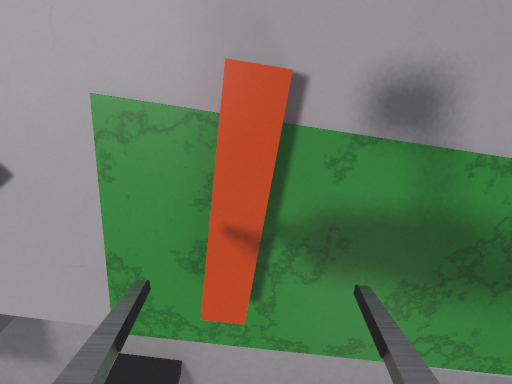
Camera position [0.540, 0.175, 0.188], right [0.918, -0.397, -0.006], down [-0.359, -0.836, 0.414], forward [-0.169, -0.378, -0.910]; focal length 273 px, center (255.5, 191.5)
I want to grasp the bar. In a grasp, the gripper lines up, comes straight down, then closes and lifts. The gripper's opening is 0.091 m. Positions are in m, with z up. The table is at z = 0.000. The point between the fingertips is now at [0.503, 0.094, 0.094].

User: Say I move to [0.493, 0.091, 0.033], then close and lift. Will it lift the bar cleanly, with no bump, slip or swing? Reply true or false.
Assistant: false

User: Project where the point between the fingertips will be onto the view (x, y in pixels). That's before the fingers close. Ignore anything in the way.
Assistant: [242, 226]

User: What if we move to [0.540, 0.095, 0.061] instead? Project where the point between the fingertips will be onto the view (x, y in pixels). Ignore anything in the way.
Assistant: [316, 219]

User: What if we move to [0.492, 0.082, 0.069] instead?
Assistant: [243, 276]

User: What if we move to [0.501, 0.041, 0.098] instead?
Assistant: [290, 367]

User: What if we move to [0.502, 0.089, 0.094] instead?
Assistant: [254, 295]

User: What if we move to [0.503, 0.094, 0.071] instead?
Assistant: [253, 254]

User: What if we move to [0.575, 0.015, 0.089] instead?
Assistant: [437, 343]

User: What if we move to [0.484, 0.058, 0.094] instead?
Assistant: [246, 347]
